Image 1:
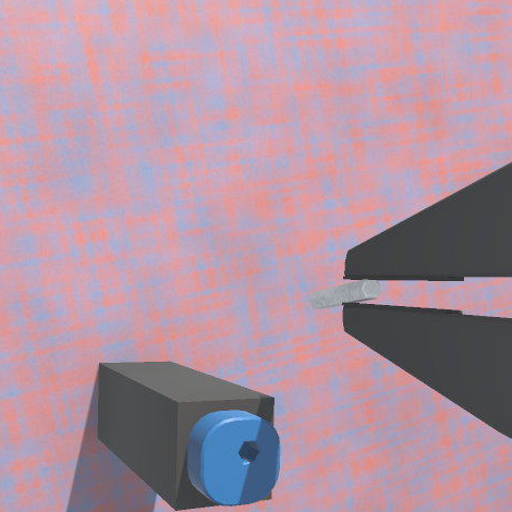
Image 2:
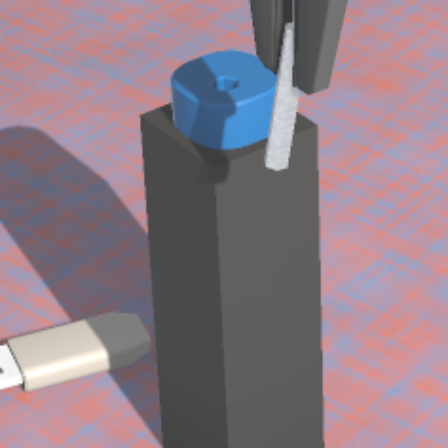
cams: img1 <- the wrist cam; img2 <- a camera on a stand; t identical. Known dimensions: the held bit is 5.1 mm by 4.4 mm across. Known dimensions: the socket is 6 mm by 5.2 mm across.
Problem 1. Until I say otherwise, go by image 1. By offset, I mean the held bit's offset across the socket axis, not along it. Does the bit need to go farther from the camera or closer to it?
Closer to the camera, by 4.6 mm.
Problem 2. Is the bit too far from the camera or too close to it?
Too far from the camera, by 4.6 mm.
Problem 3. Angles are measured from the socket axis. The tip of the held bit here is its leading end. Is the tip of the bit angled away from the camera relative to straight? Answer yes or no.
yes
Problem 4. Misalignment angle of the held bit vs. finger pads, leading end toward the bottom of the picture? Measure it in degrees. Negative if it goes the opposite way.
6
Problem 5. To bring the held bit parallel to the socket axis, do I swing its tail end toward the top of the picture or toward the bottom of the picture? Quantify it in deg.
4° down
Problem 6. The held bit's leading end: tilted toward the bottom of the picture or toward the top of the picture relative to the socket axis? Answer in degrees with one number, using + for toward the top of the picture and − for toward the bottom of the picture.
-4
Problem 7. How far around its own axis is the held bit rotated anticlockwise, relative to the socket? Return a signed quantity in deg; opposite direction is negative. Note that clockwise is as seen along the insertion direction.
-1
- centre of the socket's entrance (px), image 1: (249, 452)
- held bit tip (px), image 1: (317, 300)
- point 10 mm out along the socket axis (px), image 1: (265, 461)
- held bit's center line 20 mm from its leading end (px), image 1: (349, 293)
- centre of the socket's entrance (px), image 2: (225, 83)
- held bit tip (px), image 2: (275, 164)
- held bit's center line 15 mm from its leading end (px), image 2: (285, 101)
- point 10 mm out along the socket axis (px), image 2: (223, 43)
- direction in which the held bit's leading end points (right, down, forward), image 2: [-0.14, 0.86, 0.50]
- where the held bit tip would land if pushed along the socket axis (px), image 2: (276, 185)
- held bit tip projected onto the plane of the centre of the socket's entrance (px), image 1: (308, 299)
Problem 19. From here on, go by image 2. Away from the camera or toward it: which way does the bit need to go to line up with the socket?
away
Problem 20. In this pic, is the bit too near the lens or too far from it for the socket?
Too near
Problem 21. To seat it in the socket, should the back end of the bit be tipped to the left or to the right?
left
